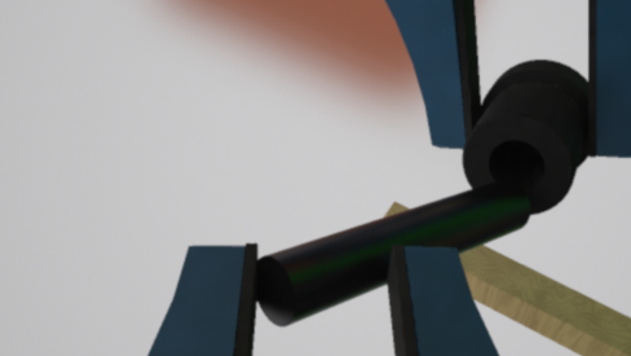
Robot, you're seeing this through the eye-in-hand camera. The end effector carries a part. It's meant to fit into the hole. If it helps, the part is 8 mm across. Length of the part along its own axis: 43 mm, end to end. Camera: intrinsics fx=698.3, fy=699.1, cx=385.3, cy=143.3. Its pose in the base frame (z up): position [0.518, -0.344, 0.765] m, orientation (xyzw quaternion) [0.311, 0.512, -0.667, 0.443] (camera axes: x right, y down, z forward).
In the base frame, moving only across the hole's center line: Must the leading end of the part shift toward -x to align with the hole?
Yes
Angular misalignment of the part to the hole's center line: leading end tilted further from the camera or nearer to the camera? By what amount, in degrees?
0°
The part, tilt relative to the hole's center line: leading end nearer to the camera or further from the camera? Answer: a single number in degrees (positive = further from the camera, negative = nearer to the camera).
0
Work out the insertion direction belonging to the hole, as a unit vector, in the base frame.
[-0.47, -0.88, 0.08]
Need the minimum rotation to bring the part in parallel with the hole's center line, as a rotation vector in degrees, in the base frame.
[-23, 12, -1]
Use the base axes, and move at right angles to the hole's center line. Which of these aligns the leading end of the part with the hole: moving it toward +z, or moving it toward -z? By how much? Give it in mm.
1.1 mm +z
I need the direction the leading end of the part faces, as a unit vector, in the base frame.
[-0.41, -0.83, -0.36]
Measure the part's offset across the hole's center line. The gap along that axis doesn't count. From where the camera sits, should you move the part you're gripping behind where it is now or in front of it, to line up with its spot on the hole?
In front
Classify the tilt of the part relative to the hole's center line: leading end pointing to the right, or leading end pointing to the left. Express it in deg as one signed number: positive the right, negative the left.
+26
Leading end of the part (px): [508, 205]
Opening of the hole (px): [516, 166]
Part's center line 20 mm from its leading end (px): [417, 238]
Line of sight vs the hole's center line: 27°
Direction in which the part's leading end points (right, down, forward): [0.71, -0.16, 0.68]
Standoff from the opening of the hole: 2.0 mm
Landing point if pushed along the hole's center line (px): [511, 199]
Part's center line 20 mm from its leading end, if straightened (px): [475, 277]
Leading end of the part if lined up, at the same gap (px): [513, 171]
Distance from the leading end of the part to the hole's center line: 5.7 mm
